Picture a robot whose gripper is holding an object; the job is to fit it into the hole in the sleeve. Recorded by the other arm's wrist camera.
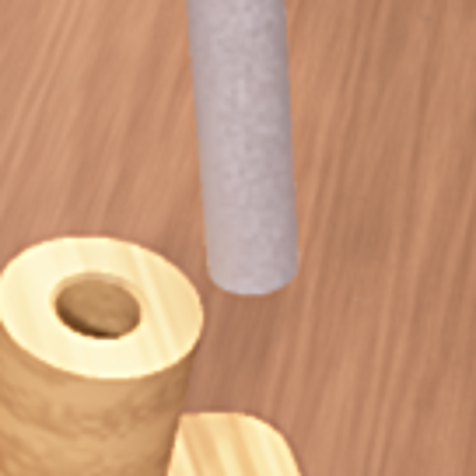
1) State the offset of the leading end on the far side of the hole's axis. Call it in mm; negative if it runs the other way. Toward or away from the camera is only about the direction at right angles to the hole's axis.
-1.6
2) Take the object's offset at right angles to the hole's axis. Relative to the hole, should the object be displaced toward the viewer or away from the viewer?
Away from the viewer
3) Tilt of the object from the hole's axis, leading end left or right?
right
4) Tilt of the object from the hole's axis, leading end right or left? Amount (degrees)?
right, 13°
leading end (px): (253, 276)
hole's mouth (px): (99, 305)
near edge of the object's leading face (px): (250, 296)
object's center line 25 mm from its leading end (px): (237, 34)
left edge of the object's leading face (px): (222, 275)
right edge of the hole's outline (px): (142, 314)
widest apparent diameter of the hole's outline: 89 px
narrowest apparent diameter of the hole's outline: 59 px
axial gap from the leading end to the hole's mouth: 8.4 mm
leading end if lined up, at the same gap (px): (111, 235)
